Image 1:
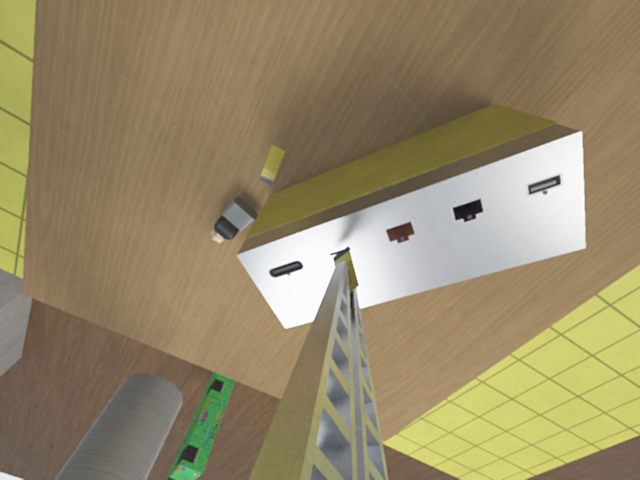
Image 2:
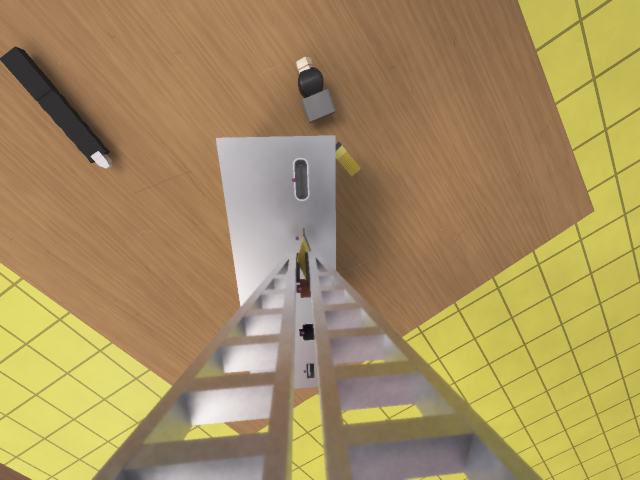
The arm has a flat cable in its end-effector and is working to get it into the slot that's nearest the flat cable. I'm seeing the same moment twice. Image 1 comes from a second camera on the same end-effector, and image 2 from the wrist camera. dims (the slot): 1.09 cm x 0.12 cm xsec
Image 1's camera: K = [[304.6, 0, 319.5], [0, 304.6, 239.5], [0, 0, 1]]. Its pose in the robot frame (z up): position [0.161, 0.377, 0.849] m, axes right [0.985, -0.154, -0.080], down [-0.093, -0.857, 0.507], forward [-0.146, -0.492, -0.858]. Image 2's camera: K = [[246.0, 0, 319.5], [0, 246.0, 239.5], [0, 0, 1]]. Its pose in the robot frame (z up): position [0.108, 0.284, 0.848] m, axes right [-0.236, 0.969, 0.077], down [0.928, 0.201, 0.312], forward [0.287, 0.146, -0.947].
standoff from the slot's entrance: 3.1 mm
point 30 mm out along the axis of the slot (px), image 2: x=305, y=259
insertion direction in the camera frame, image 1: [0.08, -0.51, 0.86]

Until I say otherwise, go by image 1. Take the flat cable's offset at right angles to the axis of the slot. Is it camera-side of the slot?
Yes.

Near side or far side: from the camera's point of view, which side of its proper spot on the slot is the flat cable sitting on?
Near side
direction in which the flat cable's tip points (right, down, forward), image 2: [0.04, -0.42, 0.90]
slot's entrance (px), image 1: x=339, y=251

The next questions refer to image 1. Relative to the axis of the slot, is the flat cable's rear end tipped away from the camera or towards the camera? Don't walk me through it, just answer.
away

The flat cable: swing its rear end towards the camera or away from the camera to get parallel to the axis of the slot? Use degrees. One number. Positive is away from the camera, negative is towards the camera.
-4
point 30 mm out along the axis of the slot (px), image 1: x=338, y=290
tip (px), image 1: x=340, y=251

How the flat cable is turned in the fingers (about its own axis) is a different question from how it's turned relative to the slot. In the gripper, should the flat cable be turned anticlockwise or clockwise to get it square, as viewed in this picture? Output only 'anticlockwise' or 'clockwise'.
clockwise
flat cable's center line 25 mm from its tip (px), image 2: x=302, y=265
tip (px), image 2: x=307, y=241

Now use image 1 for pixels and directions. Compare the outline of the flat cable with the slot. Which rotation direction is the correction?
Clockwise

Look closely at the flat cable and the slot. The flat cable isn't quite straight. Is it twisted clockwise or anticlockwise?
anticlockwise
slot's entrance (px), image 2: x=304, y=238

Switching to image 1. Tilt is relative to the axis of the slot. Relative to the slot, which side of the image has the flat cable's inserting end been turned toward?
Left

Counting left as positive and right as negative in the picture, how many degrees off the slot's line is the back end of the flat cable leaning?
-9°
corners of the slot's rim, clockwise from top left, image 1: x=329, y=254, x=349, y=247, x=350, y=249, x=330, y=255
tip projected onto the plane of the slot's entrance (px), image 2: x=307, y=239
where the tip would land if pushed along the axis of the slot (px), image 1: x=340, y=248
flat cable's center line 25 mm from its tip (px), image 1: x=348, y=286

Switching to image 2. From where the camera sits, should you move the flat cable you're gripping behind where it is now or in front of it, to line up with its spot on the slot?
In front
